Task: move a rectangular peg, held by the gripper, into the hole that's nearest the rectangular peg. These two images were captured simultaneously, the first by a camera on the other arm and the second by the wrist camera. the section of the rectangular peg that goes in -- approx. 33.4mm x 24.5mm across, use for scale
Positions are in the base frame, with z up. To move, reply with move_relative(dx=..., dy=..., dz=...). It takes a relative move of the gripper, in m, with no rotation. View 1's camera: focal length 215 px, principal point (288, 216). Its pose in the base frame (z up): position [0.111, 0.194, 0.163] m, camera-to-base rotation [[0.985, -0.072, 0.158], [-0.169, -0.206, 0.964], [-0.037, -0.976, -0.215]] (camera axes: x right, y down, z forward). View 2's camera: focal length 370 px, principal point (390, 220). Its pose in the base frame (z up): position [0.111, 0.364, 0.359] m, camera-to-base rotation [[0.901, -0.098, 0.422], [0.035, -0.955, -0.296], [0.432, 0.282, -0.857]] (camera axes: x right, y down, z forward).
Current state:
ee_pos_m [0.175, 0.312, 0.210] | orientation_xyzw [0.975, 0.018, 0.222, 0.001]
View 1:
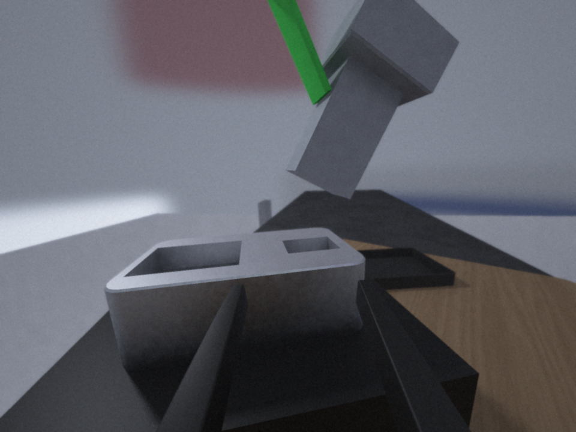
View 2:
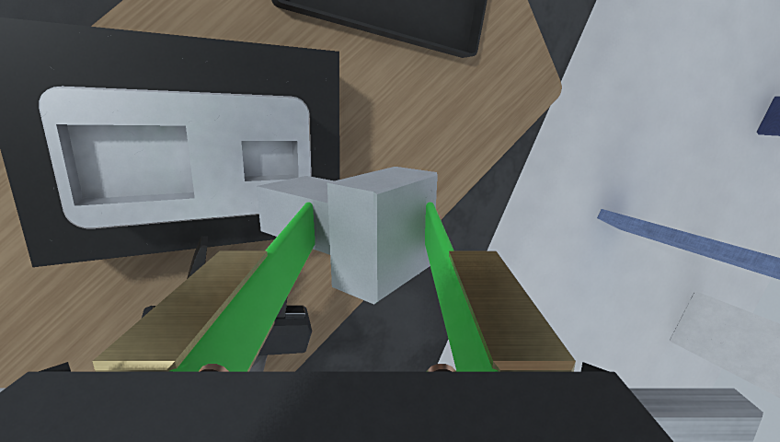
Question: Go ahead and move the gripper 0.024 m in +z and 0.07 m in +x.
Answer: move_relative(dx=0.070, dy=0.000, dz=0.024)
